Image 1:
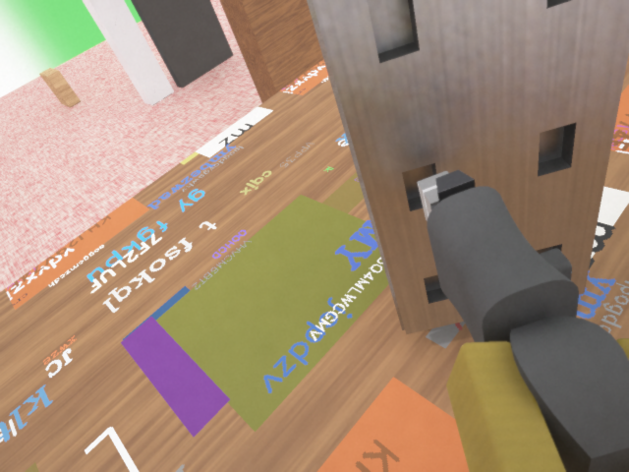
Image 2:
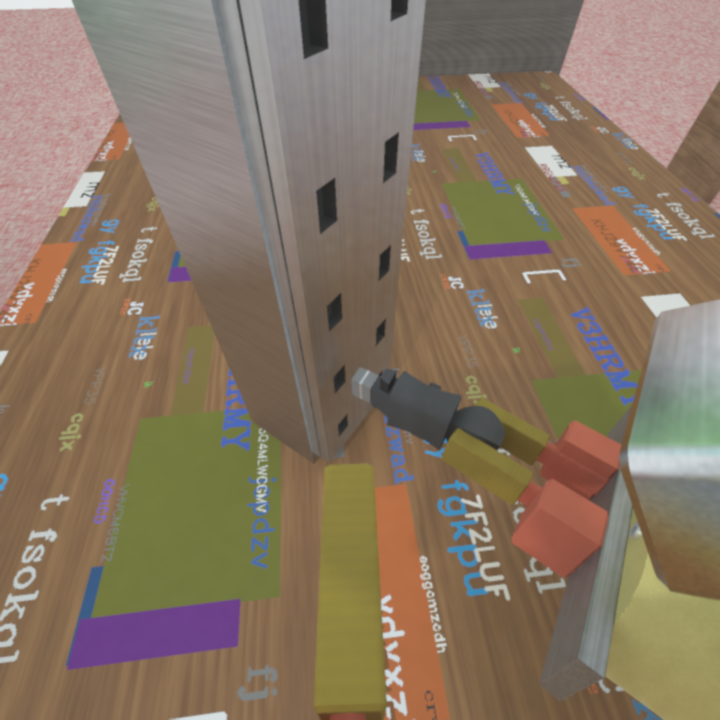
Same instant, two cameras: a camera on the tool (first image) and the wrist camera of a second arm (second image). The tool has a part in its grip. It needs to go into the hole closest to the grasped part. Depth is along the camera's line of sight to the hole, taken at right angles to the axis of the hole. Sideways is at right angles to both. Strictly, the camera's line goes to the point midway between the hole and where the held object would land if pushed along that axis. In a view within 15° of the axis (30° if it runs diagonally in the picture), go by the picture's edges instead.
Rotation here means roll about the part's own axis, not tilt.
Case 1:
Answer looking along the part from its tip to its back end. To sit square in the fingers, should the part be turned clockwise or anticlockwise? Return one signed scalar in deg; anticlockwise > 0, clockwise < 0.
19
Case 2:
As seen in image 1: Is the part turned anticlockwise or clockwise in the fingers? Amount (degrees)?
anticlockwise, 19 degrees
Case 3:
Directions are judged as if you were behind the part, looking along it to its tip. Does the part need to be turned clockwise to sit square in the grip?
yes
